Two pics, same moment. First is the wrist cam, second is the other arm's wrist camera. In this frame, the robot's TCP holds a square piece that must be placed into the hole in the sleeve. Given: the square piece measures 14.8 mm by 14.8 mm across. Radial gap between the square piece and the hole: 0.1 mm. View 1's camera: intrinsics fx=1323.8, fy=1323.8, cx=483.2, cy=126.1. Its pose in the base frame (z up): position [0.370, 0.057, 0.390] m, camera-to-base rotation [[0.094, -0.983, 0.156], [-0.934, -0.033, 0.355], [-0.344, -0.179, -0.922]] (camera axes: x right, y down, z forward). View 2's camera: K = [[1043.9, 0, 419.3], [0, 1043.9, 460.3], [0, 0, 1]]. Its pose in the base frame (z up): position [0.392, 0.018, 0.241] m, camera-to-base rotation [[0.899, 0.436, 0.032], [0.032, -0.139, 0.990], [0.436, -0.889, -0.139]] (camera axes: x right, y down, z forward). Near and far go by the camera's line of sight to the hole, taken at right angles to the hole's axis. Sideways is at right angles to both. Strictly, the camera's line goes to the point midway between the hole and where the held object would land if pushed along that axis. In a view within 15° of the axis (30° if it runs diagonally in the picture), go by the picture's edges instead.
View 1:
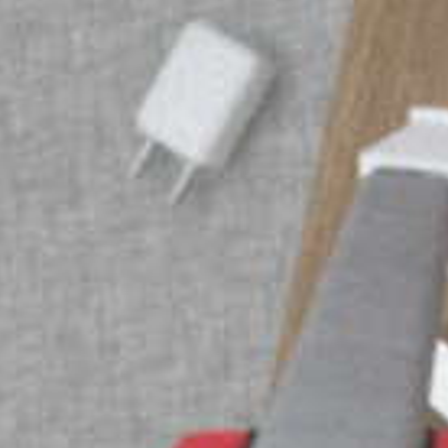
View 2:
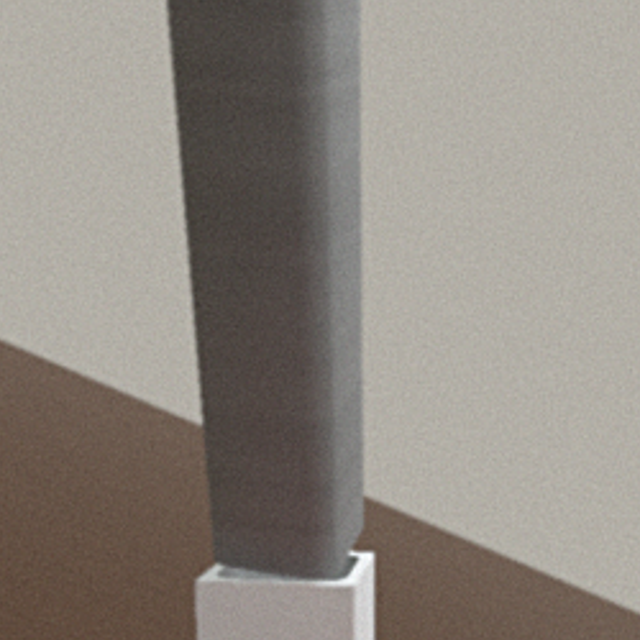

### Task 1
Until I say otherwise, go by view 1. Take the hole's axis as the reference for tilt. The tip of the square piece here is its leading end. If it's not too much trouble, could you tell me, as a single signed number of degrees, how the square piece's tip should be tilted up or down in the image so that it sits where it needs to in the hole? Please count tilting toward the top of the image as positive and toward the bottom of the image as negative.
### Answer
-11.4°
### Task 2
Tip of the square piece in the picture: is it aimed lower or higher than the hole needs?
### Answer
higher
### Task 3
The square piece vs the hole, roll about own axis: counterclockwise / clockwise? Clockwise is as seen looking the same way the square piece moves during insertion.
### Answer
clockwise
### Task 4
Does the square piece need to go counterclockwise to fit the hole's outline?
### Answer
Yes
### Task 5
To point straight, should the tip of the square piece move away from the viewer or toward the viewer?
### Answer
toward
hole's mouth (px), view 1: (414, 215)
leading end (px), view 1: (405, 221)
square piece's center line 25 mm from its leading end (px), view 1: (390, 279)
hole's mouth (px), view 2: (290, 565)
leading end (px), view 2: (290, 539)
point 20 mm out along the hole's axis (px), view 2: (290, 395)
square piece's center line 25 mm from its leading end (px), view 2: (281, 338)
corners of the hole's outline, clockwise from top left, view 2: (210, 578), (243, 551), (362, 554), (345, 582)
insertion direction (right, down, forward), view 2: [-0.01, 0.99, 0.12]
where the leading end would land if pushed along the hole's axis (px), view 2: (290, 565)
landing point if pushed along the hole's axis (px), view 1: (414, 215)
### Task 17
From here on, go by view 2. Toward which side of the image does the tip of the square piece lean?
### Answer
Right
